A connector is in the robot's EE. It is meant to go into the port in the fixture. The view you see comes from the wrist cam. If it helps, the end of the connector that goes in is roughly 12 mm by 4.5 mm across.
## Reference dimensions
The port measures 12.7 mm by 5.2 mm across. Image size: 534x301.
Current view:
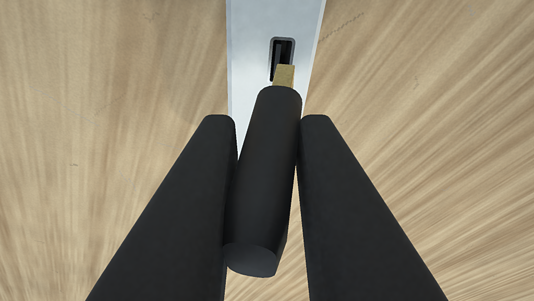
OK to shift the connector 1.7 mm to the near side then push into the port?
Not yet. Tilt the connector's tail end 10.8° right, pivoting on its tip. Roll it 4.7° clockwise, as seen from its tail end. Then make that move, and push it straight in.

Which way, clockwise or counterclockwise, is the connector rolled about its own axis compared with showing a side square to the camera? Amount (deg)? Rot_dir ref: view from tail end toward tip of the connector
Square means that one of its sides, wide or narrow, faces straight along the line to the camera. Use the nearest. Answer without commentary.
counterclockwise, 7.1°

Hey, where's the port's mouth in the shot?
(280, 62)

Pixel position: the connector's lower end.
(285, 84)

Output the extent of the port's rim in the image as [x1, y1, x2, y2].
[269, 39, 292, 82]

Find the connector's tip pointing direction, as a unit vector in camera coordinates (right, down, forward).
[0.16, -0.73, 0.67]

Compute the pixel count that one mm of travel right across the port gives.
3.6

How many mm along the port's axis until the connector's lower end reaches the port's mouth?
9.0 mm

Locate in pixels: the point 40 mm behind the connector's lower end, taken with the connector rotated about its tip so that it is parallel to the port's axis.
(302, 216)

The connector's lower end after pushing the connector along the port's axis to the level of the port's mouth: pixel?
(282, 67)
